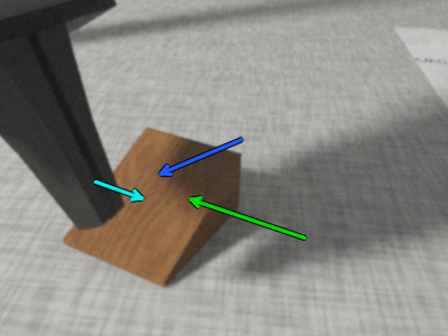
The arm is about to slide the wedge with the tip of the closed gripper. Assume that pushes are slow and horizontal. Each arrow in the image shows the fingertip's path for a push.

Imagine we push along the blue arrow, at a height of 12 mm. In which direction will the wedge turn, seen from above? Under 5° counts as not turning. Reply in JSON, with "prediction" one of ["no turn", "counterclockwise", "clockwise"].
{"prediction": "counterclockwise"}
